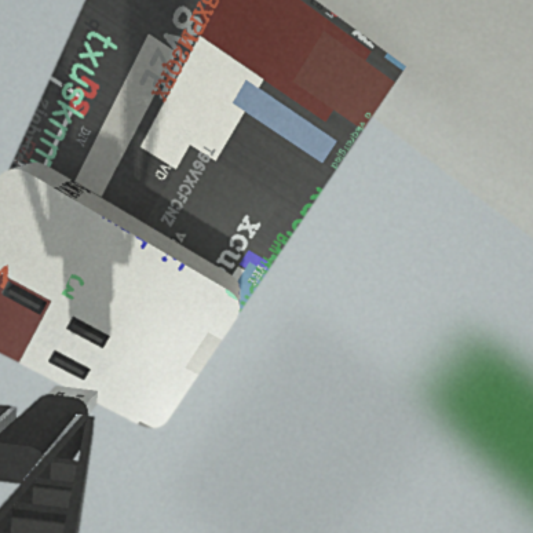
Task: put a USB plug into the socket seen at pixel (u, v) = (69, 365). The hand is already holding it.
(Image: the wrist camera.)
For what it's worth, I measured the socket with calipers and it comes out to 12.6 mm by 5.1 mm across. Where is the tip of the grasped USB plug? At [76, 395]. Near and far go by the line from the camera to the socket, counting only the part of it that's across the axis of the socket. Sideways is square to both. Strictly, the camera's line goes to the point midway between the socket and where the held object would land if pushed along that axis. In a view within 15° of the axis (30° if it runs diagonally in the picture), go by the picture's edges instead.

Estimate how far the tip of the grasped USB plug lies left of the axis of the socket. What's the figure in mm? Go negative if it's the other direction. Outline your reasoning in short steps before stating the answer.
Tip at [76, 395], socket at [69, 365]
Gap along the axis ≈ 15.9 mm
Pushed straight in, it lands at [92, 368]
Its miss has a component of 20.7 px right
Scale that way ≈ 3.31 px/mm
Offset = 20.7 / 3.31 = 6.3 mm
Answer: -6.3
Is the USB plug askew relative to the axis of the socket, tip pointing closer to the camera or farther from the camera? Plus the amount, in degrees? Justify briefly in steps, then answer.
Tip at [76, 395]
30 mm back along its center line: [34, 441]
If it were straight, that would be at [36, 464]
The difference has a component of 18.2 px closer to the camera
At about 3.55 px/mm, that's 18.2 / 3.55 = 5.1 mm
Its rear end leans asin(5.1 / 30) = 10° that way, so its tip points farther from the camera
Answer: 10° farther
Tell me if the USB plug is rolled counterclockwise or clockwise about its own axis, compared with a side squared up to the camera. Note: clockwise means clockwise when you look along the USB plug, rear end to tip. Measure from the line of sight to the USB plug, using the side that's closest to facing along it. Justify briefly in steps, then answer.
Across its tip, its midline runs from [55, 392] to [97, 398]
Square to the camera, that would run from [59, 381] to [92, 409]
So it's rolled about 35° counterclockwise
Answer: Counterclockwise
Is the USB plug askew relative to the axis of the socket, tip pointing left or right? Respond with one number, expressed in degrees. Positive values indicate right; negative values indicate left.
+6
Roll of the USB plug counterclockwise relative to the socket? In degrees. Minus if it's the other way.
+25
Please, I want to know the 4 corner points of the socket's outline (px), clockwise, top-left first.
[54, 349], [91, 368], [84, 381], [47, 361]
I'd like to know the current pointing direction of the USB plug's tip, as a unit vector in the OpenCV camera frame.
[0.00, -0.18, 0.98]
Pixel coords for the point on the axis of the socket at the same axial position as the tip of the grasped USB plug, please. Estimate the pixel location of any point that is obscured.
[51, 392]
